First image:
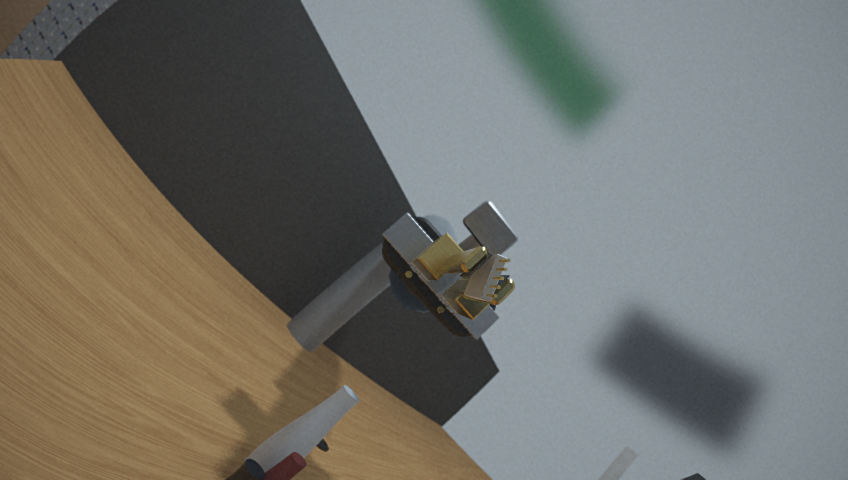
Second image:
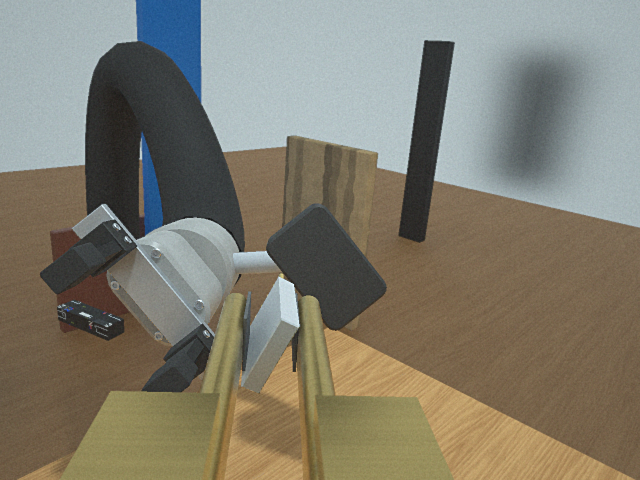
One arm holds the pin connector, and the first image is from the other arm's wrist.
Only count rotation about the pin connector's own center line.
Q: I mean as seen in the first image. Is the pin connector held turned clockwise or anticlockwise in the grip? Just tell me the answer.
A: Anticlockwise
